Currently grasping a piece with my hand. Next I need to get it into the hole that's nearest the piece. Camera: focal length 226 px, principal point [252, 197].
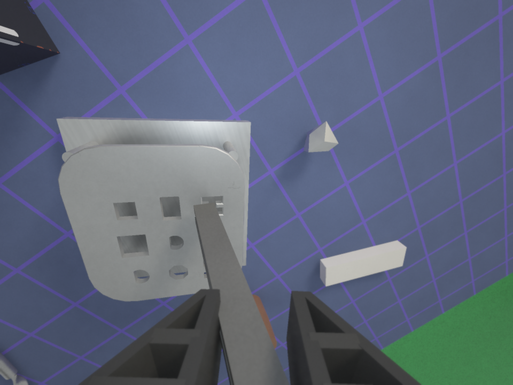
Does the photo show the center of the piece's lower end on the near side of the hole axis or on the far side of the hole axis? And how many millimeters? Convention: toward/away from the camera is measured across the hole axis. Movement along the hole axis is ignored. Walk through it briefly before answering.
Tip at [204, 212], hole at [212, 206]
Gap along the axis ≈ 4.6 mm
Pushed straight in, it lands at [204, 207]
Its miss has a component of 0.9 px to the far side
Scale that way ≈ 1.88 px/mm
Offset = 0.9 / 1.88 = 0.5 mm
Final answer: Far side, 0.5 mm
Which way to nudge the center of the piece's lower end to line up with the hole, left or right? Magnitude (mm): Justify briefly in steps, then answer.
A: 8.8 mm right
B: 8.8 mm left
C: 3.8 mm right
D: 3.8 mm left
Tip at [204, 212], hole at [212, 206]
Gap along the axis ≈ 4.6 mm
Pushed straight in, it lands at [204, 207]
Its miss has a component of 8.1 px left
Scale that way ≈ 2.15 px/mm
Offset = 8.1 / 2.15 = 3.8 mm
Final answer: C
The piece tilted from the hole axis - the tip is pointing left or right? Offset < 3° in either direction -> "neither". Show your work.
Tip at [204, 212]
50 mm back along its center line: [231, 299]
If it were straight, that would be at [207, 303]
The difference has a component of 24.4 px right
At about 3.88 px/mm, that's 24.4 / 3.88 = 6.3 mm
Its tail end leans asin(6.3 / 50) = 7° that way, so its tip points left
Final answer: Left
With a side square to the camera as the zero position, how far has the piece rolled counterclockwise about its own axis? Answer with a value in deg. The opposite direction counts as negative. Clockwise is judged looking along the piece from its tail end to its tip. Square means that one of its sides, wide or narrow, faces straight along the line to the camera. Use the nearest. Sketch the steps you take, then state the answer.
Across its tip, its midline runs from [194, 214] to [214, 211]
Square to the camera, that would run from [194, 215] to [214, 209]
So it's rolled about 10° clockwise
Final answer: -10
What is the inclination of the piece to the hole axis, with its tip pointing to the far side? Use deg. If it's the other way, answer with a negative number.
0
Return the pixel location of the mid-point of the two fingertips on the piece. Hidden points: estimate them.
[255, 315]
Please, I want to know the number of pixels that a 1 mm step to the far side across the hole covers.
1.9
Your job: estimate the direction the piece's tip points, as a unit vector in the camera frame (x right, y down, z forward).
[-0.32, -0.41, 0.85]
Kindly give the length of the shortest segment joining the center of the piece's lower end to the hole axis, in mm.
3.8 mm
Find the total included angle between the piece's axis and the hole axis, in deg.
7°
